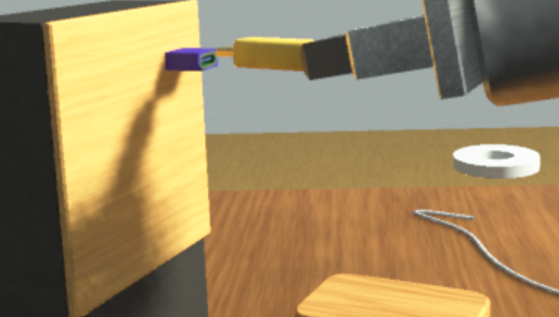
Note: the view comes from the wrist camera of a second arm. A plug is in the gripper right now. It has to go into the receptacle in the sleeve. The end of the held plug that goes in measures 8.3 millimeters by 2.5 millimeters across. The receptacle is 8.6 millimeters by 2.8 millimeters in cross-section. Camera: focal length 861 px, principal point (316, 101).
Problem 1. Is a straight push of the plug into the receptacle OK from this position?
Not yet. Tilt the plug's back end 2.4° farther from the camera, pivoting on its tip. Turn it 2.5° counterclockwise, as seen from its back end. Shift the plug 3 mm down in the image and 3 mm farther from the camera. Then slide it straight in.

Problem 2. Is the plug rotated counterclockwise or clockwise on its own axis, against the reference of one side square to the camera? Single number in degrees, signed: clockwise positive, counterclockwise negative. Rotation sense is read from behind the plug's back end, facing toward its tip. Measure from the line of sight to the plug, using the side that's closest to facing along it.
-6.6

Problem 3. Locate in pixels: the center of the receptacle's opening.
(208, 59)

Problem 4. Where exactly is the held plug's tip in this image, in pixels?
(222, 50)

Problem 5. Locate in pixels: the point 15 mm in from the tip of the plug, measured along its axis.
(266, 53)

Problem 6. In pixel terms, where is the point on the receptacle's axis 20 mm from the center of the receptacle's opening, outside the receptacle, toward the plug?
(267, 61)

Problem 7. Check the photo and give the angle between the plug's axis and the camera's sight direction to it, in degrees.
58.8

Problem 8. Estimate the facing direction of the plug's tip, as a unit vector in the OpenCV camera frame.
[-0.91, -0.07, 0.42]

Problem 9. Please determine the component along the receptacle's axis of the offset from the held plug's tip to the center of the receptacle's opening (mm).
7

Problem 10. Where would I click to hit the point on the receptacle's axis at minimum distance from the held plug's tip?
(227, 60)

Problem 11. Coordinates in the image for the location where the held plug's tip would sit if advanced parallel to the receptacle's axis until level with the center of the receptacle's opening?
(202, 50)

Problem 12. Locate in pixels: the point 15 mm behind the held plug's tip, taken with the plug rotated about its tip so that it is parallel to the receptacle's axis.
(267, 52)
